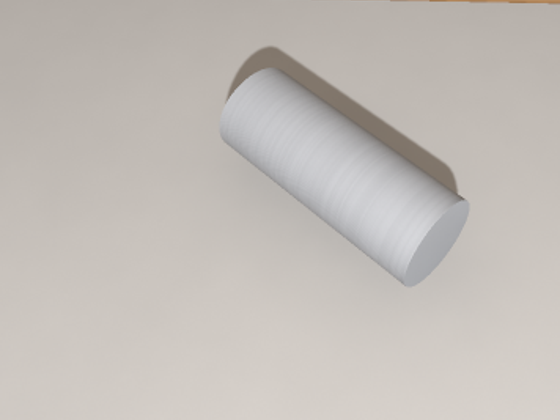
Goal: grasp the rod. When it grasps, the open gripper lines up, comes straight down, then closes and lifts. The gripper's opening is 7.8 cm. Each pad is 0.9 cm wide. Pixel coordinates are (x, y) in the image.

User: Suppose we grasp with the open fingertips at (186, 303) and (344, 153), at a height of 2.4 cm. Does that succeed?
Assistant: No.
